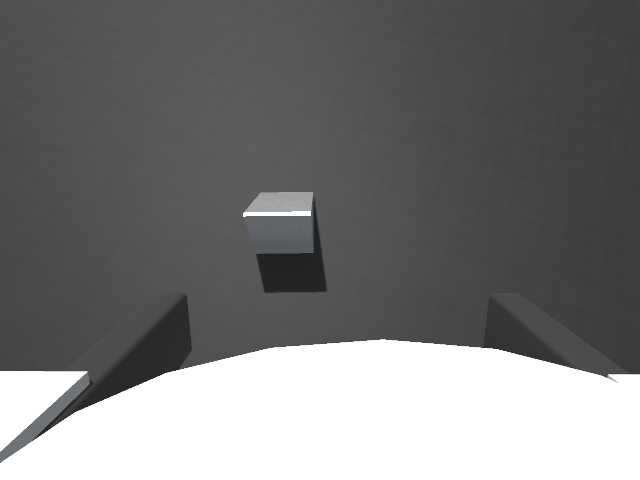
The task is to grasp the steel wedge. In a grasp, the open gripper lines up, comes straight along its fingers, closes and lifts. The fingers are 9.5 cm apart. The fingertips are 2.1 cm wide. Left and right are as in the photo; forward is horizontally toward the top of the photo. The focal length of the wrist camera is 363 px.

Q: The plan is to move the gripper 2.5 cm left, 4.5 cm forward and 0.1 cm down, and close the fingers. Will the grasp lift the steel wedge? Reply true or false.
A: false
